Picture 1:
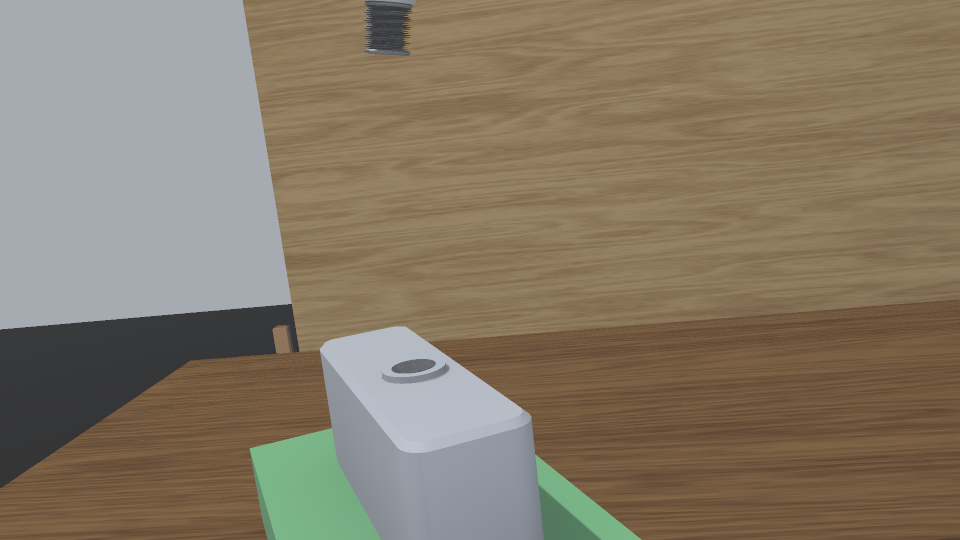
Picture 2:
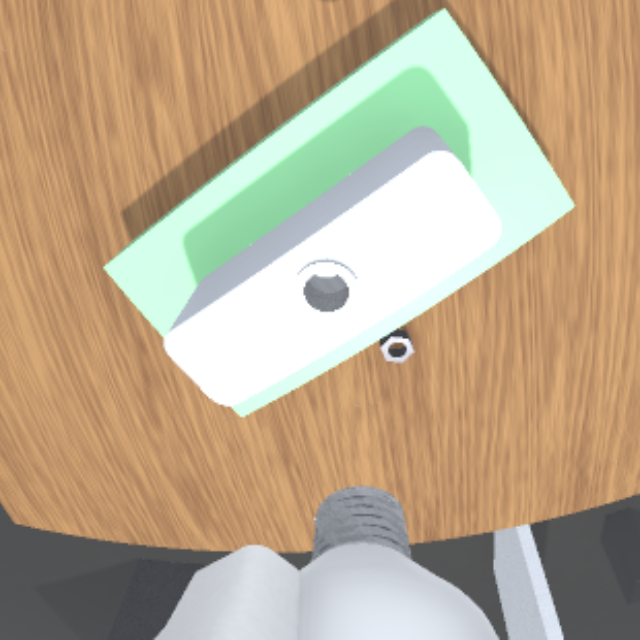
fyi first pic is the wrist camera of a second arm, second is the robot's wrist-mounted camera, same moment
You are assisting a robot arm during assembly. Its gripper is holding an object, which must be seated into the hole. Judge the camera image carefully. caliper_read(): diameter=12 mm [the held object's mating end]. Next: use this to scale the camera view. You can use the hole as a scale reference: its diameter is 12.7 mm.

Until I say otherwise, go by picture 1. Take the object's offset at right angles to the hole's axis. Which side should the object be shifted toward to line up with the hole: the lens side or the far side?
the far side
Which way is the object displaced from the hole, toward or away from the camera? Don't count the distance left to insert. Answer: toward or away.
toward
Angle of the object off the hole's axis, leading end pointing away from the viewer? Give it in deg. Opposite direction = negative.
5
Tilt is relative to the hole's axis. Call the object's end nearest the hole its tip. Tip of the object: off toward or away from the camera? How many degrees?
Away, 5°
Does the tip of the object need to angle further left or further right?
Further right
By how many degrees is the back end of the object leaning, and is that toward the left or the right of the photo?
10°, toward the right.
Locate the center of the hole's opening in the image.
[413, 366]
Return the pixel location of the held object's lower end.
[387, 54]
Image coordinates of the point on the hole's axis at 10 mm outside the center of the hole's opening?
[409, 332]
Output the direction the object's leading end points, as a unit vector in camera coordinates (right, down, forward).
[-0.07, 0.97, 0.25]
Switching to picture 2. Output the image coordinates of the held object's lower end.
[360, 516]
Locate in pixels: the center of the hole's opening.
[326, 292]
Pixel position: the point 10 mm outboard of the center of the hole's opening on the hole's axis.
[324, 309]
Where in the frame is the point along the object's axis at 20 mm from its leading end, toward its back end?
[362, 627]
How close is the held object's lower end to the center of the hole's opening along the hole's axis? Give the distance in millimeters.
84.1 mm
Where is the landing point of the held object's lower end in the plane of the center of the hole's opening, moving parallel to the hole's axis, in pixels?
[361, 267]
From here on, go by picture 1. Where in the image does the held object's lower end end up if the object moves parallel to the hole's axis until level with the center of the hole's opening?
[429, 377]
